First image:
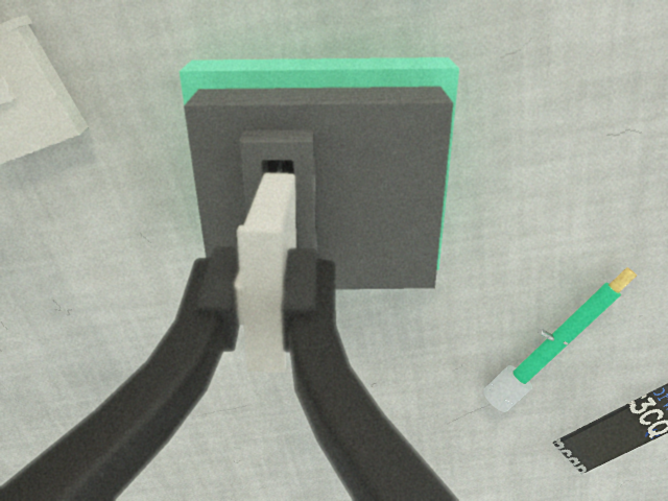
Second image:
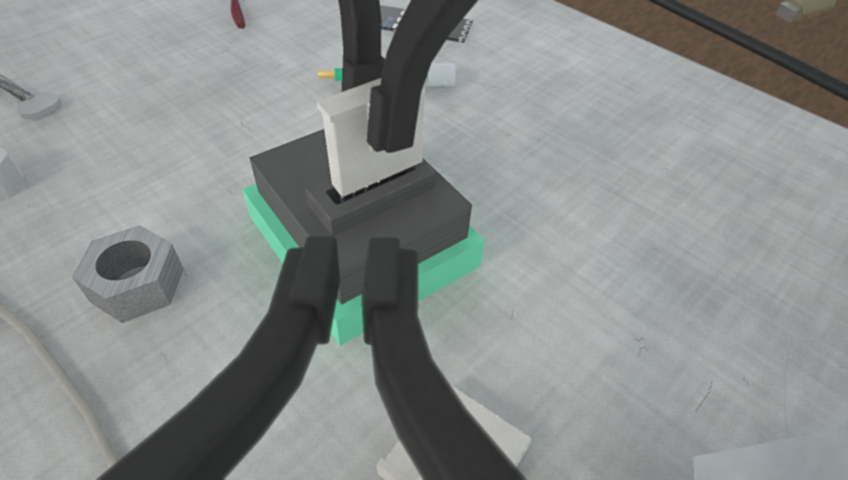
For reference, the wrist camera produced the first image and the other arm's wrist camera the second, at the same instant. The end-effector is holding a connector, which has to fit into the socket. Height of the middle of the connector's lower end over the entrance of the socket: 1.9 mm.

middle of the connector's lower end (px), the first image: (280, 232)
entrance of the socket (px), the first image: (281, 219)
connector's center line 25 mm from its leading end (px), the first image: (266, 292)
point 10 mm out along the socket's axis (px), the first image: (277, 240)
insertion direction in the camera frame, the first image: [-0.01, -0.50, 0.87]
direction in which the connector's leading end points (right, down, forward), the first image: [0.02, -0.47, 0.88]
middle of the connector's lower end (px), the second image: (378, 172)
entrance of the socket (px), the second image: (371, 180)
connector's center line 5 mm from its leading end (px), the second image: (377, 160)
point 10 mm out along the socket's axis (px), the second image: (370, 154)
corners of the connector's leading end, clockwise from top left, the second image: (331, 183), (411, 149), (423, 162), (342, 197)
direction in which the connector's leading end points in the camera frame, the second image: [-0.03, 0.63, 0.78]
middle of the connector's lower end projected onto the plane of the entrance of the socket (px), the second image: (378, 177)
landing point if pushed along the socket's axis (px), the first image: (281, 228)
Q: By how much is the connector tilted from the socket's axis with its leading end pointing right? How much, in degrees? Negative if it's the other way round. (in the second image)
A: 0
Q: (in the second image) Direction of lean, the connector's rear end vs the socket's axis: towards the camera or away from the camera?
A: towards
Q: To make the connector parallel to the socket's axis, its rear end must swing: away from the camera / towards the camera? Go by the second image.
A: away
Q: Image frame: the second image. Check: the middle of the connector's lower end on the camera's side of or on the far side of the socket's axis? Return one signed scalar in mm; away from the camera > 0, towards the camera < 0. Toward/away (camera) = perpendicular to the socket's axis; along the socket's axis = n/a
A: 1.2
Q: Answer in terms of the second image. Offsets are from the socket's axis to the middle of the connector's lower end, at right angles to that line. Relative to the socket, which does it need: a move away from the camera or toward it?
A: toward
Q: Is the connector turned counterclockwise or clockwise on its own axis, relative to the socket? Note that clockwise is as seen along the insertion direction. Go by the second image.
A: clockwise
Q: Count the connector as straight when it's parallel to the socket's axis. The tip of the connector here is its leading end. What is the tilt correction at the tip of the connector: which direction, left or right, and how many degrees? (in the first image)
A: Left, 2°
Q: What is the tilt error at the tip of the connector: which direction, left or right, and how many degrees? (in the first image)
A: Right, 2°
